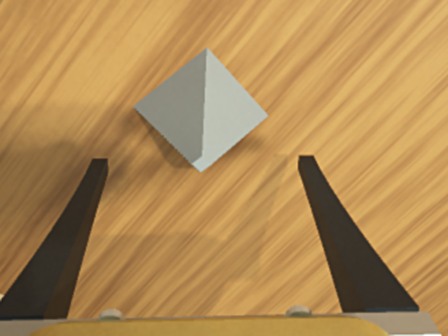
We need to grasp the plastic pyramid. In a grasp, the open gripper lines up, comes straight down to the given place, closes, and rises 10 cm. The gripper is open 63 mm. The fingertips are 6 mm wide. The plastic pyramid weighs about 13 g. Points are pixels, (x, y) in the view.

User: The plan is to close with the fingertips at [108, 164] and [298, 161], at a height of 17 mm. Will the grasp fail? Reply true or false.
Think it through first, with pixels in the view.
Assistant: Way in: clear.
The fingers overlap it by 8 mm from their tips.
They meet a corner or a slope.
That's too steep for friction to hold.
Answer: true
